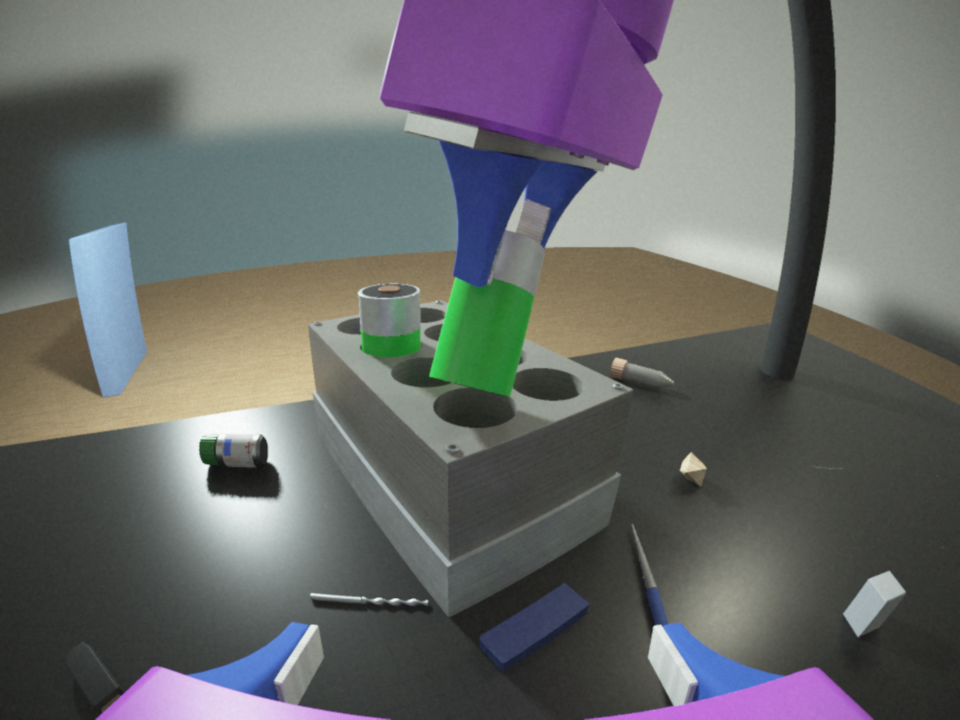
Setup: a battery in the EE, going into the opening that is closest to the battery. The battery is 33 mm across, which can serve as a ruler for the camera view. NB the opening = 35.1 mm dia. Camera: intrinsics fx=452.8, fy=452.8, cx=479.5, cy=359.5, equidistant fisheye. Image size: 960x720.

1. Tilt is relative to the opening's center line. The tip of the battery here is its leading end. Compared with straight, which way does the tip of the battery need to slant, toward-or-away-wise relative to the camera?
Away from the camera

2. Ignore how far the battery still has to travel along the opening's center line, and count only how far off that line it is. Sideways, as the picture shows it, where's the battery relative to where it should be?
Too far left

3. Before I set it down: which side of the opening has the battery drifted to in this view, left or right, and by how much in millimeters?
Left, 2.5 millimeters

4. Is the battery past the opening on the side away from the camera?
No

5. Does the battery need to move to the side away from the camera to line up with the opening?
Yes

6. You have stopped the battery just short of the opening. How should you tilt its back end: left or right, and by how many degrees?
Left, 13°

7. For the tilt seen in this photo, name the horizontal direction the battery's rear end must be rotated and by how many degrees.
Left, 13°
